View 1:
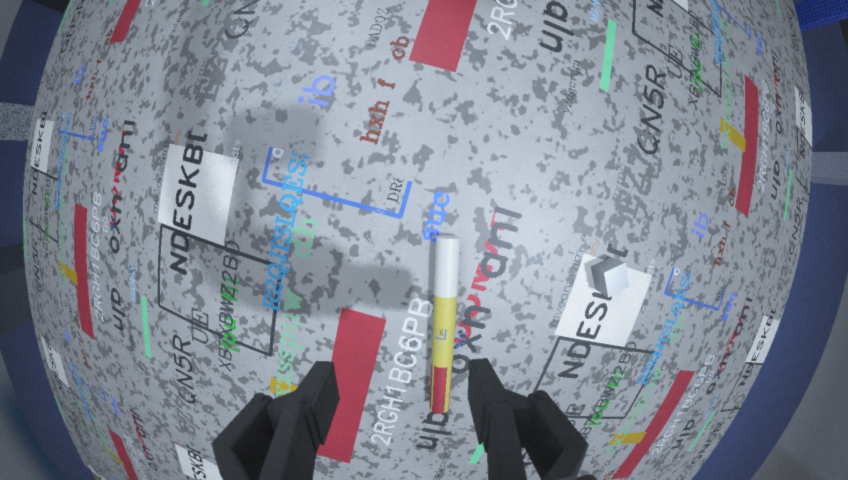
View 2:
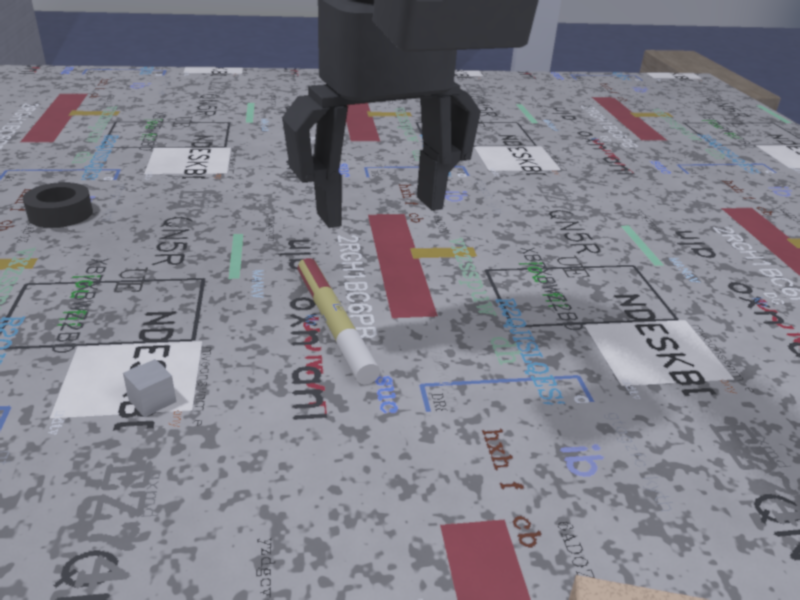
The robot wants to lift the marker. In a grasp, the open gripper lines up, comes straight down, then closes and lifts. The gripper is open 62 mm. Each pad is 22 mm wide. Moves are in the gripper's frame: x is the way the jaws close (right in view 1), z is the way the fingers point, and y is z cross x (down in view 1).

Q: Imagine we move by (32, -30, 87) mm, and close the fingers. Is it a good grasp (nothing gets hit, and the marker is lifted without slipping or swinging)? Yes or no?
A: Yes

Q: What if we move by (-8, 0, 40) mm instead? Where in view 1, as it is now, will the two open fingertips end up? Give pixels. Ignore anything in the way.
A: (339, 343) and (444, 341)

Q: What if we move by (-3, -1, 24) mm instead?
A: (341, 354) and (456, 353)

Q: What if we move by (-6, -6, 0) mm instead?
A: (323, 369) and (455, 369)

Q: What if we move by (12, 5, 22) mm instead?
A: (369, 367) and (484, 362)
